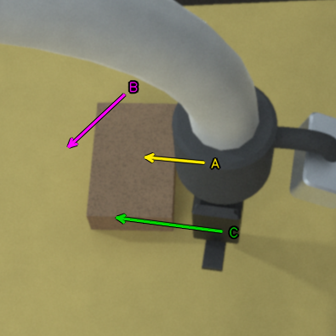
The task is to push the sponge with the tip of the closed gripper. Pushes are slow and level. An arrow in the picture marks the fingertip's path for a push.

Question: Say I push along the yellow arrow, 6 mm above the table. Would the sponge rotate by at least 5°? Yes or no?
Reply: Yes

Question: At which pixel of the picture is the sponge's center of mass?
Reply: [134, 165]

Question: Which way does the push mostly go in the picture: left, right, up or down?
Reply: left

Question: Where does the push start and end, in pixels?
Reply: From [203, 162] to [146, 157]
